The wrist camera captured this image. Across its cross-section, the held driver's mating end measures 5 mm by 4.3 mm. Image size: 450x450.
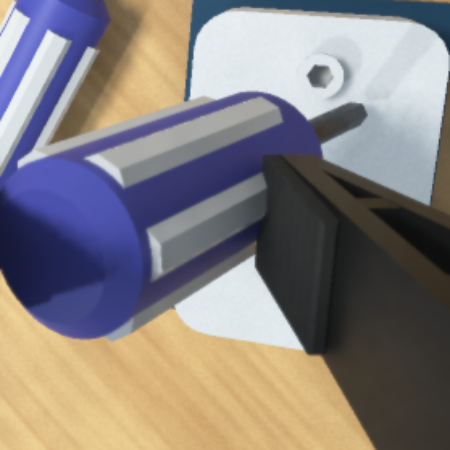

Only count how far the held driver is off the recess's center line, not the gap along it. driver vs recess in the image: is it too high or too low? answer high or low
low
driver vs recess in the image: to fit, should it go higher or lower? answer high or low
high
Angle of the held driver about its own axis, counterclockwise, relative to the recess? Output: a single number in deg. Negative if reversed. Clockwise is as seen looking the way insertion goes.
0.4
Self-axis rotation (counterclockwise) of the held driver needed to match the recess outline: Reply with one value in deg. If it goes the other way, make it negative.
-0.4
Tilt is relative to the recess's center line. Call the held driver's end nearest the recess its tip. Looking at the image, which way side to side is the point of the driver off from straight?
Right
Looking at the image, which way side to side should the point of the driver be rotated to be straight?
Left
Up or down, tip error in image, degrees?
Up 3.0°
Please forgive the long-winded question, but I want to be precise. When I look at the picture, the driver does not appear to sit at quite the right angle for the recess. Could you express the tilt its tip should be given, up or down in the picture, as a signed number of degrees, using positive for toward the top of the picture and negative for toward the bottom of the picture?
-3.0°
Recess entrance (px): [320, 76]
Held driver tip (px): [355, 113]
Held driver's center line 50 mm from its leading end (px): [237, 168]
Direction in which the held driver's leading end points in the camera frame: [0.64, -0.19, 0.74]
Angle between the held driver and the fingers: 40.2°
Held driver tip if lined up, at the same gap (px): [320, 77]
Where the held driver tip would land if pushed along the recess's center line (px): [355, 112]
